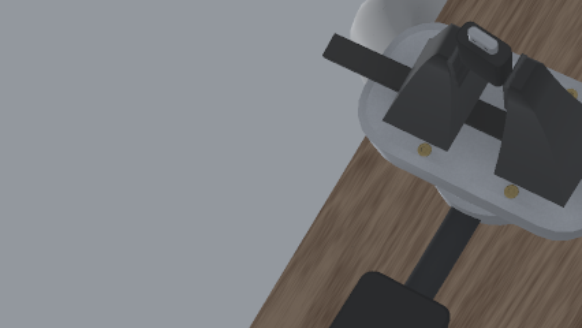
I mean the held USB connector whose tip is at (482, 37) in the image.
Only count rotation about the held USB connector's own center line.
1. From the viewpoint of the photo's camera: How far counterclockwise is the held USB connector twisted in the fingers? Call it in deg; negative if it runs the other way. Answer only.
-9
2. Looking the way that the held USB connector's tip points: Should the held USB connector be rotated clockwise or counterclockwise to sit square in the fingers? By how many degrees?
Clockwise, 9°
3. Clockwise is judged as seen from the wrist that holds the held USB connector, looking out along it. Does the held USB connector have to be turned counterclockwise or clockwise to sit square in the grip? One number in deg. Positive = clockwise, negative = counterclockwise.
9
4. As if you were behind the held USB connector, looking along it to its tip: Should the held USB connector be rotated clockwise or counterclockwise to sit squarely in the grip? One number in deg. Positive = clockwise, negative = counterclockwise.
9
